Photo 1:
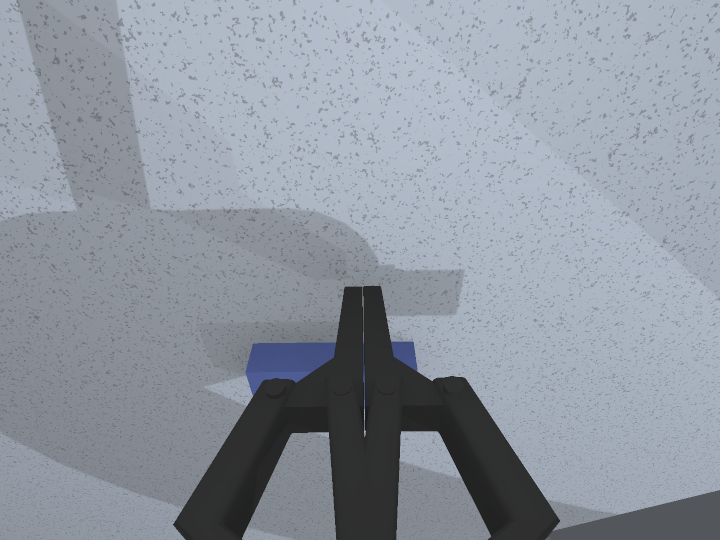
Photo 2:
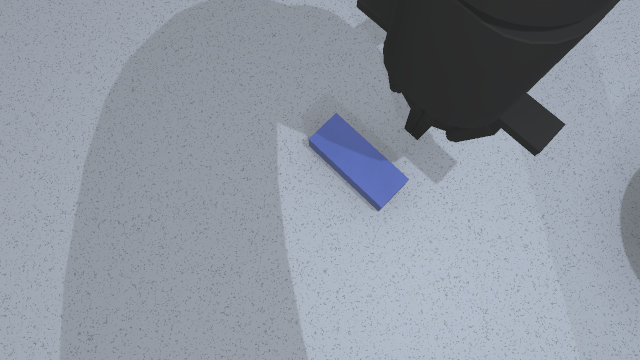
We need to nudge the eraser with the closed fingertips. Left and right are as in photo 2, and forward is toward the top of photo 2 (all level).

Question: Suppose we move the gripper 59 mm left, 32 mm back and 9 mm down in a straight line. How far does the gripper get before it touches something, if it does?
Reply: About 26 mm
